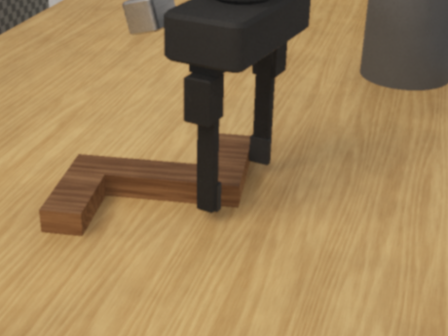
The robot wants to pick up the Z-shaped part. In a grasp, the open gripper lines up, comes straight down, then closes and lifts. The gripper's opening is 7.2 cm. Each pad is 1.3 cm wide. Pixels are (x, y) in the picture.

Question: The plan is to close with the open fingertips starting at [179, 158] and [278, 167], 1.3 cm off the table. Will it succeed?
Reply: Yes
